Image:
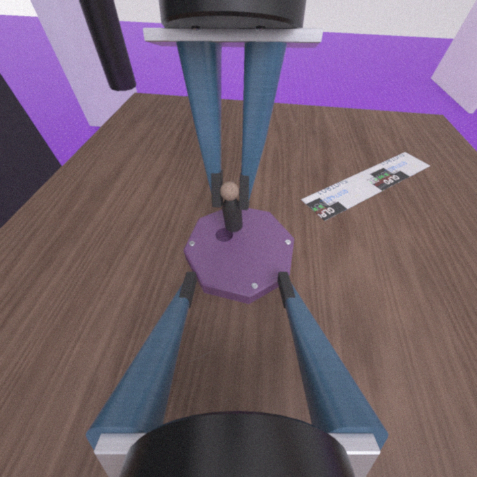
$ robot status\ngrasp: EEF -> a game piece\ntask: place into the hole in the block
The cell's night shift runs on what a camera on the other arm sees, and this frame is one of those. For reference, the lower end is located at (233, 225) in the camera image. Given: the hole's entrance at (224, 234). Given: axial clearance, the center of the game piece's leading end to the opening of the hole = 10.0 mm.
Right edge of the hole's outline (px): (233, 234)
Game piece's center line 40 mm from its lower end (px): (229, 193)
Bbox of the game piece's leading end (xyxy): [225, 219, 242, 232]
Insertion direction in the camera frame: [-0.02, 0.63, 0.78]
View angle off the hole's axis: 38°
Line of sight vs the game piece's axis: 40°
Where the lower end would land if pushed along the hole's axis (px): (233, 232)
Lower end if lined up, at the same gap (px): (224, 227)
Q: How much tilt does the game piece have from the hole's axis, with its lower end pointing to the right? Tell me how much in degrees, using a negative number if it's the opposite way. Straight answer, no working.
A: +5
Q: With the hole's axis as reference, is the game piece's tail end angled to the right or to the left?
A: Left
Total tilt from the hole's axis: 5°
